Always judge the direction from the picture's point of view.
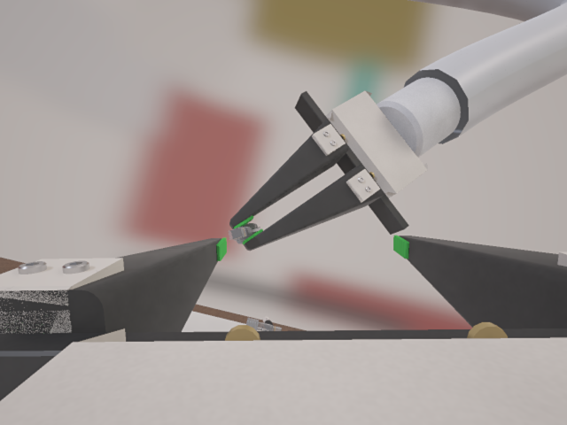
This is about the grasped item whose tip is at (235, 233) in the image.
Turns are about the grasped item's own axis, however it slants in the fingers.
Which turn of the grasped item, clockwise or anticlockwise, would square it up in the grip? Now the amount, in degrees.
anticlockwise, 20°
